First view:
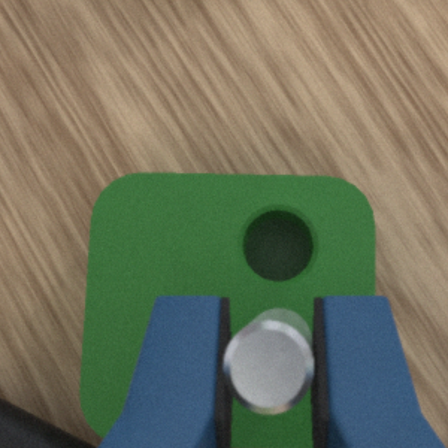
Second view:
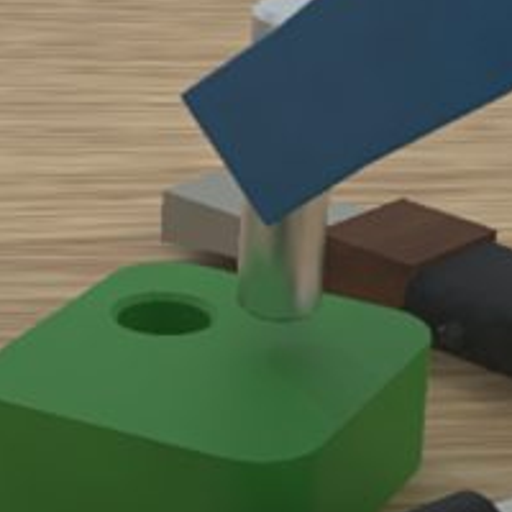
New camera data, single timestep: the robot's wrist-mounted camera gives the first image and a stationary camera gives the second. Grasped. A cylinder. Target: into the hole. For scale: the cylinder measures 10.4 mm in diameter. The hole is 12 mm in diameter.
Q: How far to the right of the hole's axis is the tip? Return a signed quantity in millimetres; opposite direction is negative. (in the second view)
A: 14.2

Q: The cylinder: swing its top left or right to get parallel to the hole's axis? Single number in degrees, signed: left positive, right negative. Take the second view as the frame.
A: 1

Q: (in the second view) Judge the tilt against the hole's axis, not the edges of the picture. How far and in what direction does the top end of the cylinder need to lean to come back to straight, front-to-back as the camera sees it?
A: 3° away from the camera

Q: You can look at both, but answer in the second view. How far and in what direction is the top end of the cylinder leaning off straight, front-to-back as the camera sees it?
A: 3° toward the camera

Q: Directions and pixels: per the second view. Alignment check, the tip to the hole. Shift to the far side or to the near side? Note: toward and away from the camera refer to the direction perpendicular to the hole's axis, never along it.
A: Far side

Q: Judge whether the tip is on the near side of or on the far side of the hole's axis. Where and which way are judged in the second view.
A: Near side
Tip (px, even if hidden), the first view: [279, 341]
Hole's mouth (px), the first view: [278, 245]
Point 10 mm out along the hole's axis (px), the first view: [278, 241]
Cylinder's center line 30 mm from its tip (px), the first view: [271, 360]
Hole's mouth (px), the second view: [164, 313]
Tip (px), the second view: [278, 306]
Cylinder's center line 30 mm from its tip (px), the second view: [293, 77]
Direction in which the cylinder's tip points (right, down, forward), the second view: [-0.06, 0.91, 0.42]
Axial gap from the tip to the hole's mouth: 4.2 mm
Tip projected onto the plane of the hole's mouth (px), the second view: [276, 337]
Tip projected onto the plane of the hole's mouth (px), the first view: [279, 340]
